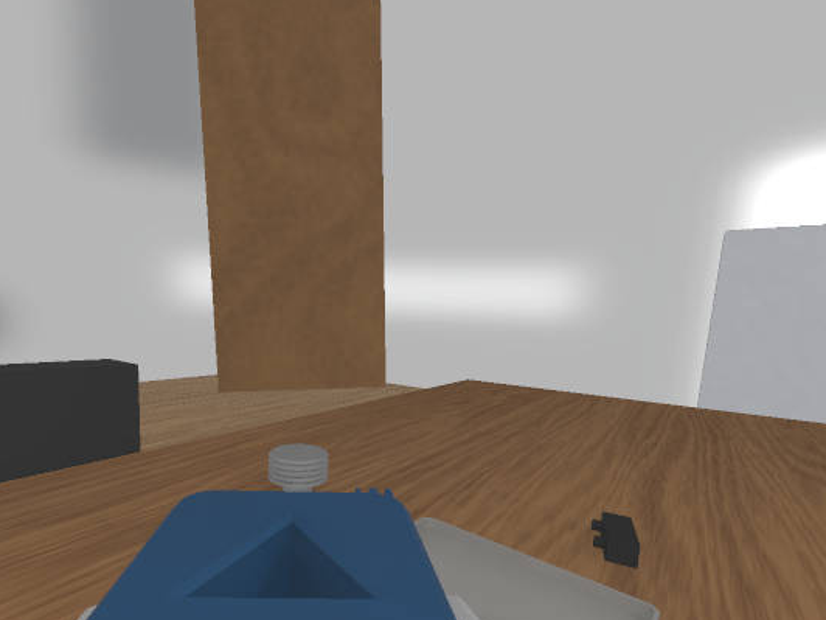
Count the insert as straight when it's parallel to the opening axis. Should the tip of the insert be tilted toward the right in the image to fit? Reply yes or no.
no
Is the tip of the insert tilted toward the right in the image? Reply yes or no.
yes
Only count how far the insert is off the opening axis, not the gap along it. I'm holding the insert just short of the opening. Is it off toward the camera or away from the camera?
It's off away from the camera.
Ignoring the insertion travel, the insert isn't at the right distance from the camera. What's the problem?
It's too far from the camera.
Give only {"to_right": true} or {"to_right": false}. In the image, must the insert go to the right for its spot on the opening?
{"to_right": false}
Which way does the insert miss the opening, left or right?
right
